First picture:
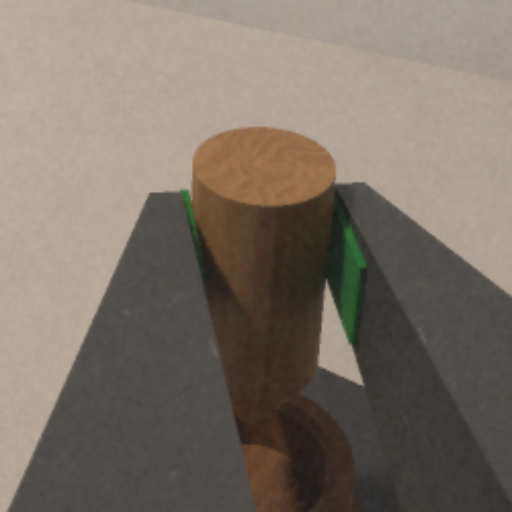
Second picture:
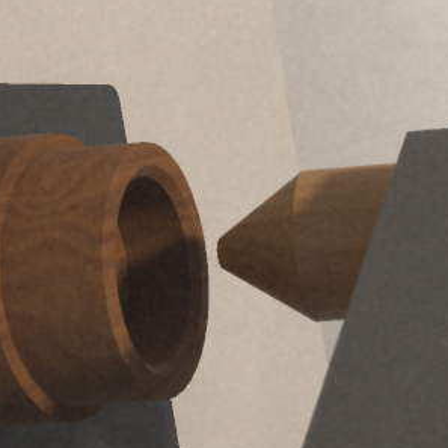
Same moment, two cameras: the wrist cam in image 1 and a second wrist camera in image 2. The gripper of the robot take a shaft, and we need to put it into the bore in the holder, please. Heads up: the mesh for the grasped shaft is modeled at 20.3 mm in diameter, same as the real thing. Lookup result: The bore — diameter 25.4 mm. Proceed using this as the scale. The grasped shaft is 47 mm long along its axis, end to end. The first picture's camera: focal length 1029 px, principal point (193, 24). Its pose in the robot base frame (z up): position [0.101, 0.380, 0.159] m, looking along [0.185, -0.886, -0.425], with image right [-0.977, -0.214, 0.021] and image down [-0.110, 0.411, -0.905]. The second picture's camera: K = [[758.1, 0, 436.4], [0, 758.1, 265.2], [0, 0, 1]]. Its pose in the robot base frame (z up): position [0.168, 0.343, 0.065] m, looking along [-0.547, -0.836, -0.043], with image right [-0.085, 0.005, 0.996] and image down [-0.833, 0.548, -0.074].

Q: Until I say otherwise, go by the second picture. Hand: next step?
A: It's lined up and straight, so slide it straight in.
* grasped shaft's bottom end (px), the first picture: (249, 412)
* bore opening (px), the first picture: (249, 457)
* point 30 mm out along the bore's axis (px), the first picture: (258, 311)
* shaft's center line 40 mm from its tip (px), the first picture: (261, 205)
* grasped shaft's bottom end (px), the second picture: (222, 253)
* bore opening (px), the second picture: (164, 270)
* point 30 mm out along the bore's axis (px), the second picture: (388, 253)
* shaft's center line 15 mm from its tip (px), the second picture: (332, 244)
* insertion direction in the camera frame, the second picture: [-1.00, 0.07, 0.04]
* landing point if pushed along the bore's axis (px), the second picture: (167, 257)
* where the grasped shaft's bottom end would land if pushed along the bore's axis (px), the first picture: (247, 446)

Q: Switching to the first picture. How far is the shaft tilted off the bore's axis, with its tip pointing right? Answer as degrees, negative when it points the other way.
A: 0

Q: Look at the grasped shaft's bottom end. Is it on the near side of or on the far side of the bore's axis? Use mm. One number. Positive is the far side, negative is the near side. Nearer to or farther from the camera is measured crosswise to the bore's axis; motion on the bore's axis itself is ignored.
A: +2.3

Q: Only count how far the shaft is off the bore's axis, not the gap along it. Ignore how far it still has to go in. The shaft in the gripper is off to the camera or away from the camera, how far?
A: Away from the camera, 2.3 mm.
